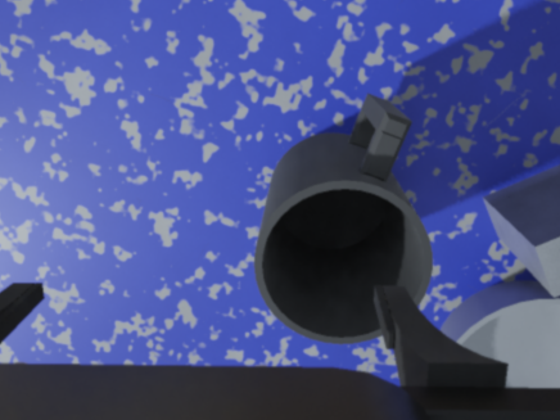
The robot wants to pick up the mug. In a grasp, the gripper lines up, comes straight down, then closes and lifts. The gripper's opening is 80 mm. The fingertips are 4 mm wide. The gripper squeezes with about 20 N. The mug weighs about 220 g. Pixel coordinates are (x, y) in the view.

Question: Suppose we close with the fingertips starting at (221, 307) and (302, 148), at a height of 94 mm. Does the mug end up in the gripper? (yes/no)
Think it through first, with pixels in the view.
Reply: Way in: clear.
The fingers overlap it by 5 mm from their tips.
They meet a corner or a slope.
That's too steep for friction to hold.
Answer: no
